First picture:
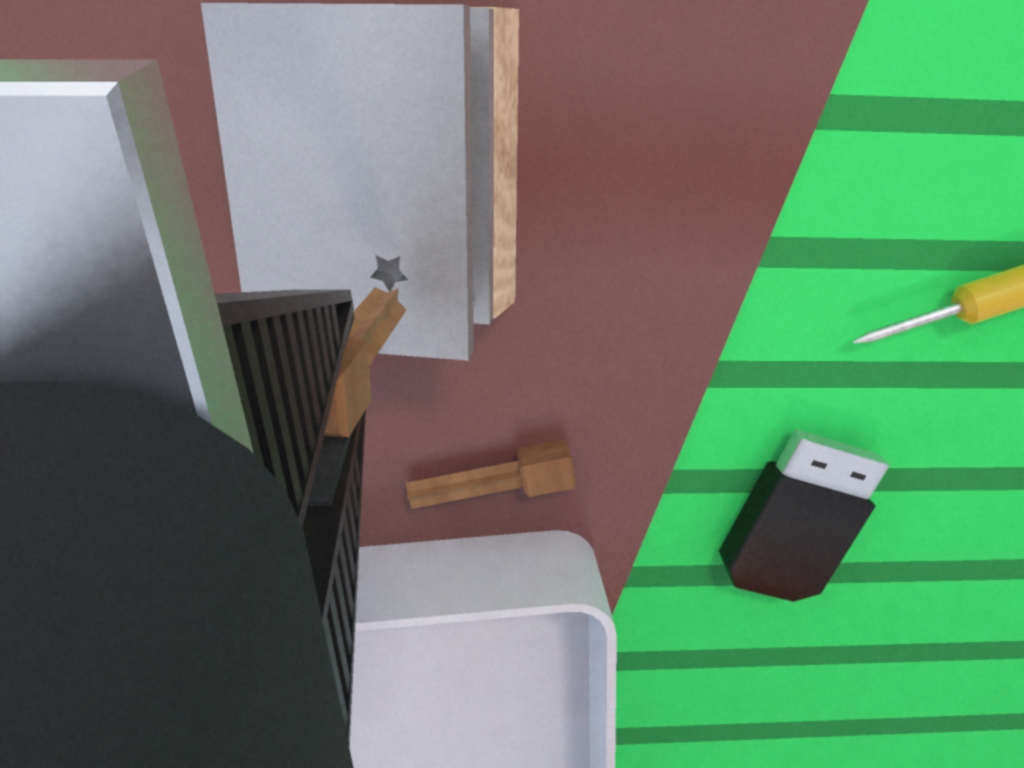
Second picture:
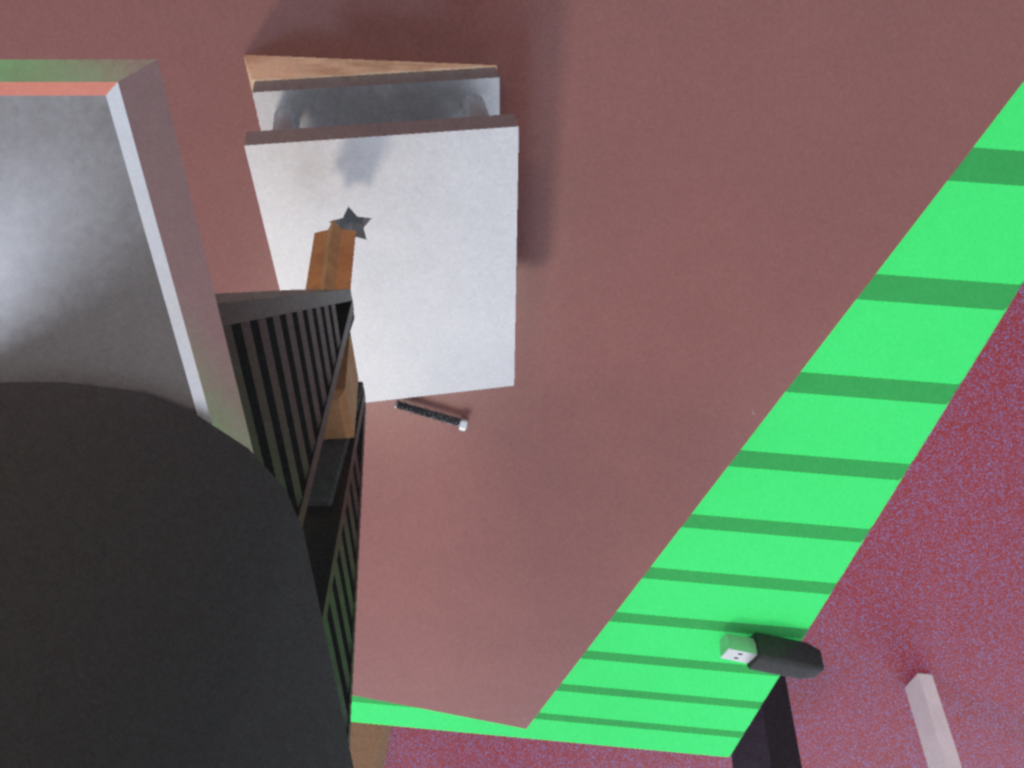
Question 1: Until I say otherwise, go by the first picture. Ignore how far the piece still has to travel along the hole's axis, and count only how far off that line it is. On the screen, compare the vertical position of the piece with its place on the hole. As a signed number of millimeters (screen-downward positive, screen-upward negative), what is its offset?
+3.4 mm
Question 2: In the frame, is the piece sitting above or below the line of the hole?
Below
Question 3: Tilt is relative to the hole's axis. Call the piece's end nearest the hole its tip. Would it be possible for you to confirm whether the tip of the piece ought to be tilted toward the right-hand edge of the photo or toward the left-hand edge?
It ought to be tilted toward the right-hand edge.
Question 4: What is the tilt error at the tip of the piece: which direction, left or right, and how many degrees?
Left, 5°
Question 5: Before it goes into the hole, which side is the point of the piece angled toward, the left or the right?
It's angled toward the left.
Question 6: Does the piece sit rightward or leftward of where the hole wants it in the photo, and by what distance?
Rightward, 2.4 mm
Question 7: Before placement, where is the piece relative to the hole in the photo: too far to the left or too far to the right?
It's too far to the right.
